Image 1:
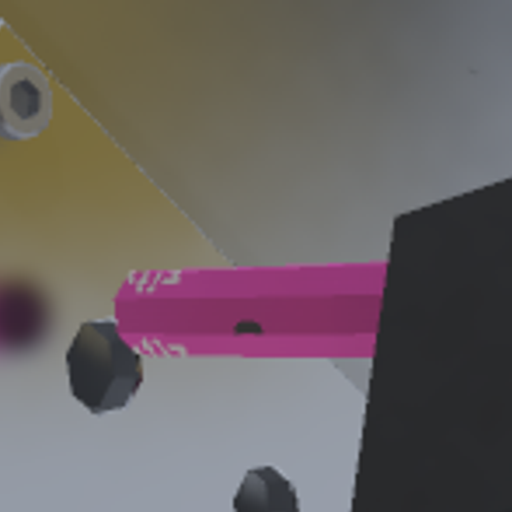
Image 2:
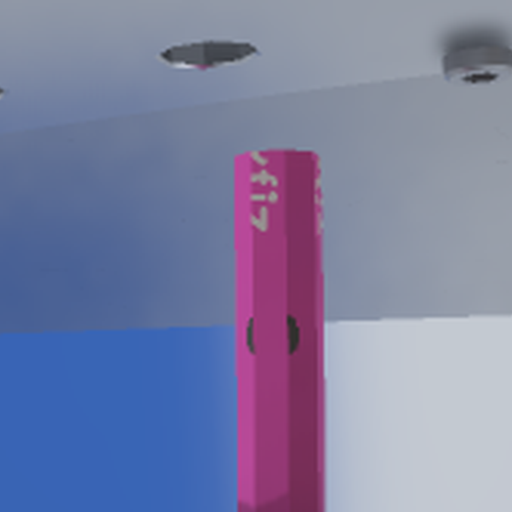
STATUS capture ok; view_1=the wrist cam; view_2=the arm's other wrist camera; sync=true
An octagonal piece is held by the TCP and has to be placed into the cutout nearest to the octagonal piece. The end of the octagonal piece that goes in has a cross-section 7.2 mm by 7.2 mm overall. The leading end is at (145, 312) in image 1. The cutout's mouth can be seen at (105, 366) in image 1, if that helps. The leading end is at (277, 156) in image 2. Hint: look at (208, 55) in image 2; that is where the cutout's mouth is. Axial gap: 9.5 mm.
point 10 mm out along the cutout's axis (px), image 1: (175, 365)
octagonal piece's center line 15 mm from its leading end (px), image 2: (280, 327)
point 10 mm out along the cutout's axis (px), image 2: (215, 165)
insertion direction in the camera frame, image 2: [-0.06, -1.00, 0.06]
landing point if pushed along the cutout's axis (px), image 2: (269, 53)
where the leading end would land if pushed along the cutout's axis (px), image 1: (80, 315)
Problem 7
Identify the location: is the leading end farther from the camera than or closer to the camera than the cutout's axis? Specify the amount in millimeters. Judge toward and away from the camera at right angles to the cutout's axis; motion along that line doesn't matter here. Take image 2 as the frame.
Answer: 0.7 mm farther
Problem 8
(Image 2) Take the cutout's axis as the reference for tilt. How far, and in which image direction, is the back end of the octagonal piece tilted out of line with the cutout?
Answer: 3° to the left
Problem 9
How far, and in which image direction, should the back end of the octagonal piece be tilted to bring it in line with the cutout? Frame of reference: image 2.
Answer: 3° to the right
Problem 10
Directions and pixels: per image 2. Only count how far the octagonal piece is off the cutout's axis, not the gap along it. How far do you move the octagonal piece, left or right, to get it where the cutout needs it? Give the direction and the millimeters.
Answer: 5.5 mm left
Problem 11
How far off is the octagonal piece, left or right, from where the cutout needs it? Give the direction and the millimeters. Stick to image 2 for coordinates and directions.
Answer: 5.5 mm right
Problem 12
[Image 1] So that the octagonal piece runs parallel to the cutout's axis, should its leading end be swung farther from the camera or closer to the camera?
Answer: farther
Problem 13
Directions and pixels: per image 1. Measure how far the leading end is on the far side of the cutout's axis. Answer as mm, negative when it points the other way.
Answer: -2.7
